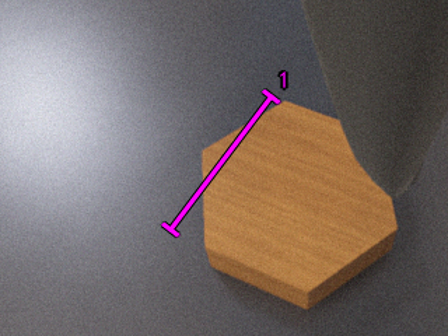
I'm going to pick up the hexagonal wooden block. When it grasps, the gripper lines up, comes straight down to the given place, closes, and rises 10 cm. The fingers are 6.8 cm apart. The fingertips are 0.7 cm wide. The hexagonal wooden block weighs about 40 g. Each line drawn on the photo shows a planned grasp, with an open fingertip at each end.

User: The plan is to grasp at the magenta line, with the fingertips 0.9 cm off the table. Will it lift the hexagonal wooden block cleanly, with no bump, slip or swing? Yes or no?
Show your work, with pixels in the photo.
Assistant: Open fingertips: (170, 229) and (271, 96)
Way in: clear.
The fingers overlap it by 1.0 cm from their tips.
They meet a corner or a slope.
That's too steep for friction to hold.
Answer: No
